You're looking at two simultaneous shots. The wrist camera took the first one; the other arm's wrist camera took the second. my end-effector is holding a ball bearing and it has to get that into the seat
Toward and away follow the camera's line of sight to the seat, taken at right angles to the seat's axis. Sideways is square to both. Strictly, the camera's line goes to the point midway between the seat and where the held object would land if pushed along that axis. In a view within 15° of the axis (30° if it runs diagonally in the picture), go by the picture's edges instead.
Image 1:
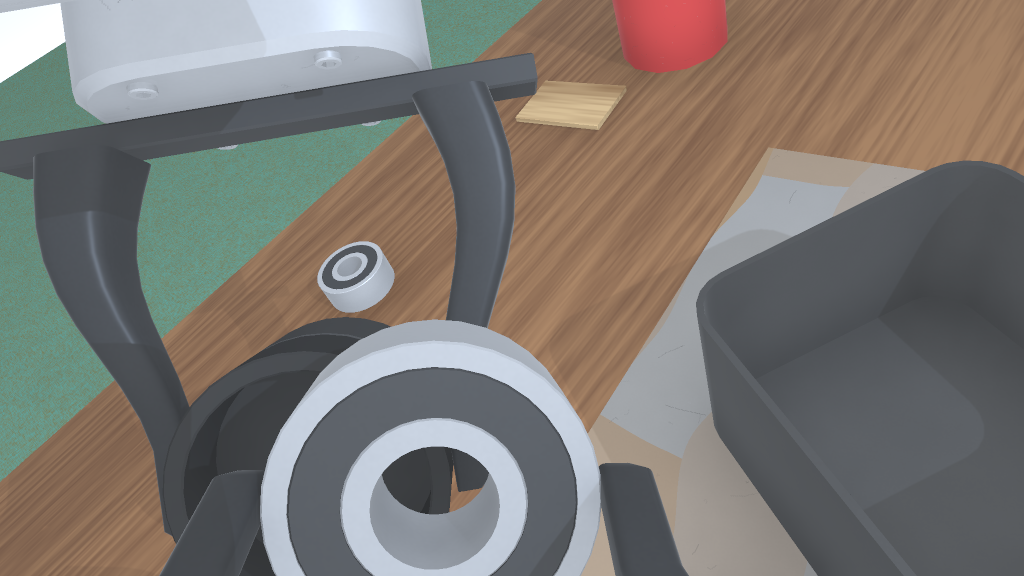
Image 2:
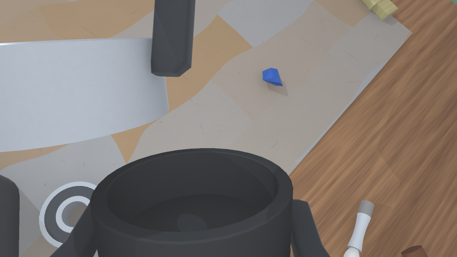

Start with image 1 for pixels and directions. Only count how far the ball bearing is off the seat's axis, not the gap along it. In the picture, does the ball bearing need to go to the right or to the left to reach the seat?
It needs to go to the left.

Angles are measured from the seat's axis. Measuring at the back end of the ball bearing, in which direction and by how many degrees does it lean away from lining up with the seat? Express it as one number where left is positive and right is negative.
-3°

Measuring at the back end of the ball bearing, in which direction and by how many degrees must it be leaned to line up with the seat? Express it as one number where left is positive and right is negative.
+3°

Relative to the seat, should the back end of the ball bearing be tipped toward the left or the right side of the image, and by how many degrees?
Toward the left side, 3 degrees

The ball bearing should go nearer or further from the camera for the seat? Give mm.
Further, 20.8 mm.

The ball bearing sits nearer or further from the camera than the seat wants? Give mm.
Nearer, 20.8 mm.

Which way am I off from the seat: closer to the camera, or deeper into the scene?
Closer to the camera.
